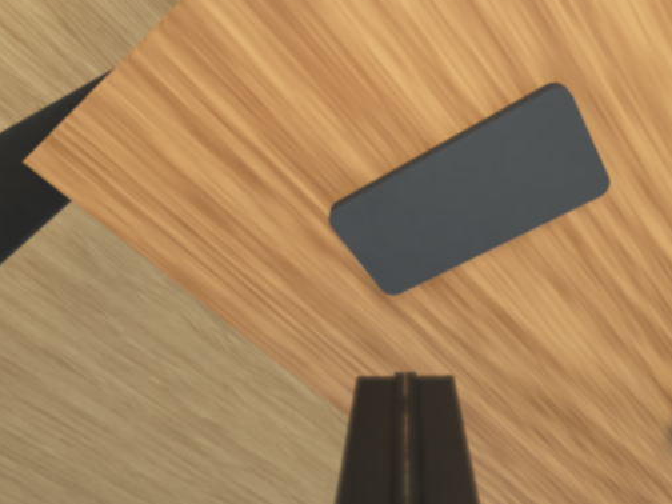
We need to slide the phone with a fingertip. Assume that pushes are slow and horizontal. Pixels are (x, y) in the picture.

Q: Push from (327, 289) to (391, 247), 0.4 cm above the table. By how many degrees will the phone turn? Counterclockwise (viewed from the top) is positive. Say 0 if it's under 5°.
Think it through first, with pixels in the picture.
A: In the picture, it goes mostly right.
The center of mass is at (465, 199).
The push's line passes through the center of mass.
Pushing right, through the center of mass, slides it with almost no turn.
Answer: 0
